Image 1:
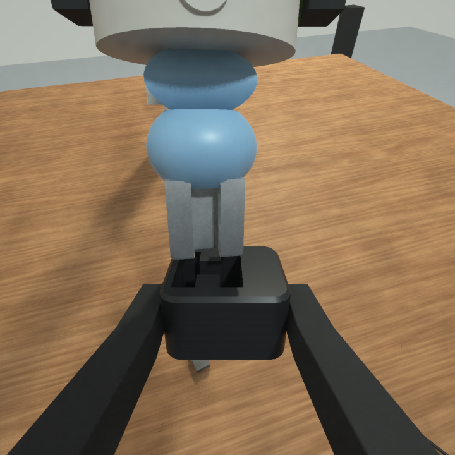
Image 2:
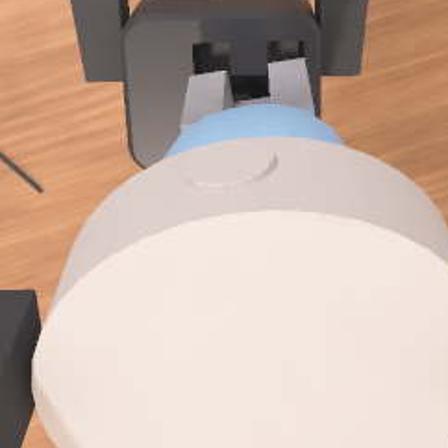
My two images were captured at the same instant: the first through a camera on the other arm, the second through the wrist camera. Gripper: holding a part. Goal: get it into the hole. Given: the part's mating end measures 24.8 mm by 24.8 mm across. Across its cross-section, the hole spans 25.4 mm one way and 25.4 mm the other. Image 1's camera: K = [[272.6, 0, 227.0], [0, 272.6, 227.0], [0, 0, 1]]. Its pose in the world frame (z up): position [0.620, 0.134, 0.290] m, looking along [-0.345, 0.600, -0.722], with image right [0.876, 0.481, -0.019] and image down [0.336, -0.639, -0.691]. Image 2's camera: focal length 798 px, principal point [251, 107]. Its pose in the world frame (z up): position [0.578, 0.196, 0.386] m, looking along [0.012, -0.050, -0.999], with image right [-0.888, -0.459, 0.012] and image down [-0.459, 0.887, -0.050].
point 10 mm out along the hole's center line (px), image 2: [249, 110]
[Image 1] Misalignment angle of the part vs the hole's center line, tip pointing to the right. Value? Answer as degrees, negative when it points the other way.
0
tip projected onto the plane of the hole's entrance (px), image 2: [255, 103]
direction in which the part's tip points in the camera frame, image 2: [0.00, -0.39, 0.92]
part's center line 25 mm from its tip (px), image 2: [257, 169]
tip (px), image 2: [256, 117]
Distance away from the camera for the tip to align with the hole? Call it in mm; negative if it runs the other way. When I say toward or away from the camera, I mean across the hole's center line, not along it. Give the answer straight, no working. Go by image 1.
-2
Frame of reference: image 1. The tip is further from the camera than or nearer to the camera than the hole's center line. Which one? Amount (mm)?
2 mm further
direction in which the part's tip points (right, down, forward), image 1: [0.00, 0.94, 0.35]
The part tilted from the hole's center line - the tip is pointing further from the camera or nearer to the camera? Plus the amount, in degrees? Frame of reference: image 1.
3° nearer
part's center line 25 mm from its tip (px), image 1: [203, 178]
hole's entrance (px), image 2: [249, 95]
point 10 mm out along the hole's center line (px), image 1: [208, 244]
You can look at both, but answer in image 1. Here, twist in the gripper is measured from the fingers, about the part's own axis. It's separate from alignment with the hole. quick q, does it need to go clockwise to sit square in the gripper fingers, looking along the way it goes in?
yes
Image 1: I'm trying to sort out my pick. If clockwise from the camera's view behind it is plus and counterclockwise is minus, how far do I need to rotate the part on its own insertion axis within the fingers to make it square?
8°
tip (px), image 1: [205, 243]
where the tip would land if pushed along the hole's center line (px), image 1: [206, 264]
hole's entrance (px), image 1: [209, 267]
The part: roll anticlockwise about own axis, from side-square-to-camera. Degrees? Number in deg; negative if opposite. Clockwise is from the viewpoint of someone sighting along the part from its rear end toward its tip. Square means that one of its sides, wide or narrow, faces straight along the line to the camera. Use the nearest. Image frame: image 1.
3
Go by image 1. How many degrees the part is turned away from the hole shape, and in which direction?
8° counterclockwise
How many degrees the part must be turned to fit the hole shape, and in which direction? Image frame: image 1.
8° clockwise
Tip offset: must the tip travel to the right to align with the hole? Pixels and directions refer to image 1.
yes
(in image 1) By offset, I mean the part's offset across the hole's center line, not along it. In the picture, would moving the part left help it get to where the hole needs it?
No
